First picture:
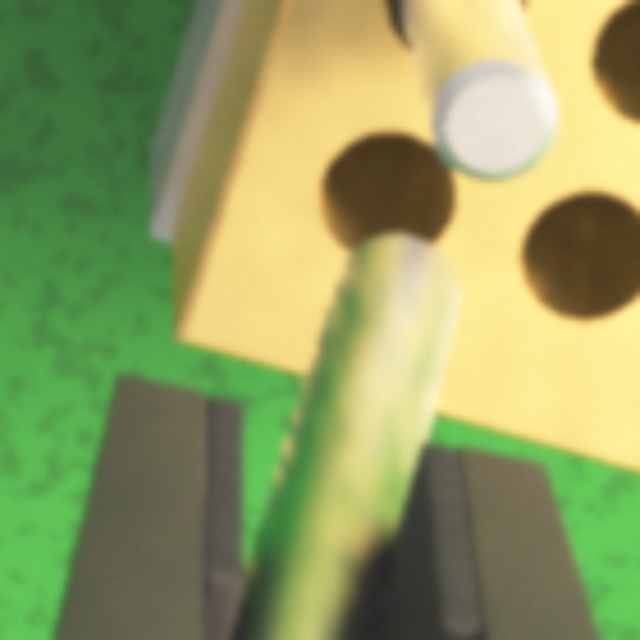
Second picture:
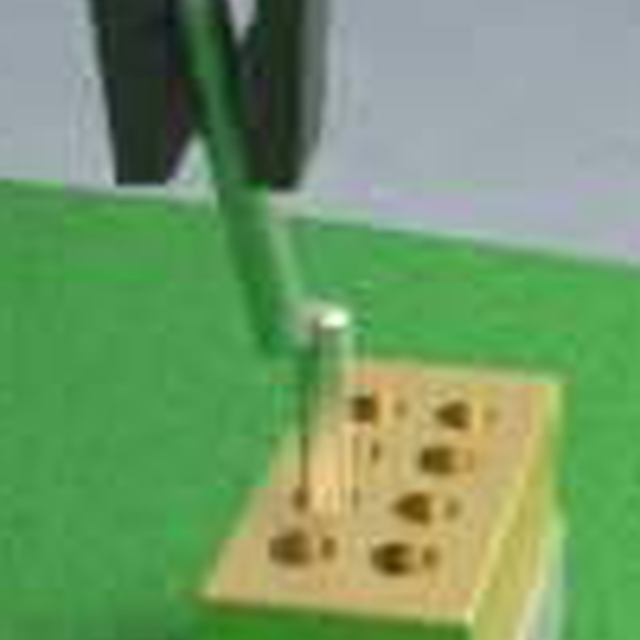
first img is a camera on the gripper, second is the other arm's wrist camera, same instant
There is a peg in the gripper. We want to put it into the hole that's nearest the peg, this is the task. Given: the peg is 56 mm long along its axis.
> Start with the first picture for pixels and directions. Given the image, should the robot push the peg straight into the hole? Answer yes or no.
No. Tilt the peg's rear end 12 degrees to the right and 6 degrees nearer to the camera, pivoting on its tip. Move the peg 4.0 mm further from the camera. Then guide it straight in.
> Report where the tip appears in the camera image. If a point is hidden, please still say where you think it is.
[400, 285]
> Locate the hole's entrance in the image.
[388, 197]
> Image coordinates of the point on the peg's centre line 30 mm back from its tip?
[328, 541]
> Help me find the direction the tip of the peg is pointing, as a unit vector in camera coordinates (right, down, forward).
[0.17, -0.52, 0.84]
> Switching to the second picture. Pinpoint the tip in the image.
[284, 346]
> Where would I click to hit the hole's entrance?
[300, 548]
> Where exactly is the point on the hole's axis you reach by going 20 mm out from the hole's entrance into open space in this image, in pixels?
[295, 422]
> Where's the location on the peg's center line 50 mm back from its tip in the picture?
[201, 21]
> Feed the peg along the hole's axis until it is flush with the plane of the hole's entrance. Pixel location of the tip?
[291, 535]
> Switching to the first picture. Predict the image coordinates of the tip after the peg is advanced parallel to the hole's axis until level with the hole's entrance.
[374, 143]
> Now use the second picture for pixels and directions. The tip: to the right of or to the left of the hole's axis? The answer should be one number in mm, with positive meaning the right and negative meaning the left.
-1.1
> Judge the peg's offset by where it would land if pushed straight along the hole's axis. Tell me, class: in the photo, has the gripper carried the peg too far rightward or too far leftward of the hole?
It has carried it too far leftward.
